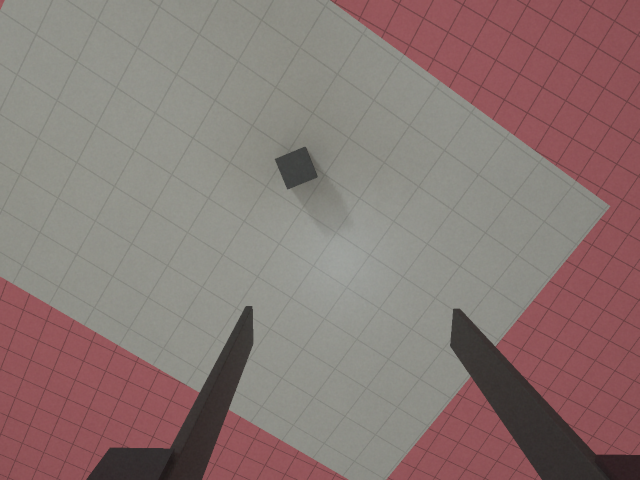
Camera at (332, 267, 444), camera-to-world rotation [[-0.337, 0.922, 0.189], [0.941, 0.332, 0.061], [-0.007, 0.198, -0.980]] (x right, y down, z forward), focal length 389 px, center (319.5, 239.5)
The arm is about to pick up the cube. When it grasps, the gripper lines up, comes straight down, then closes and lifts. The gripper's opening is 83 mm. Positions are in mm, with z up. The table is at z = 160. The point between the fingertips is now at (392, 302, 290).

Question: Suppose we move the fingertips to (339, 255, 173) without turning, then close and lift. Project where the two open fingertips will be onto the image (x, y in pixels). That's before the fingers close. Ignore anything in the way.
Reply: (242, 164) and (364, 166)

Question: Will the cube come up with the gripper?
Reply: Yes.

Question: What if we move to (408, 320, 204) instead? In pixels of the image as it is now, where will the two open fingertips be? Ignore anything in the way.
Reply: (295, 301) and (423, 302)

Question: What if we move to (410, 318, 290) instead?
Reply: (276, 372) and (469, 375)

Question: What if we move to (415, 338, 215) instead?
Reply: (318, 326) and (451, 327)

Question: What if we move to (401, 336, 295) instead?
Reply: (322, 374) and (521, 376)

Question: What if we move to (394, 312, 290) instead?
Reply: (275, 336) and (471, 338)

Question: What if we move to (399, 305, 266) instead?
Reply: (265, 319) and (436, 321)

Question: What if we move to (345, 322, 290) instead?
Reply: (338, 238) and (545, 240)
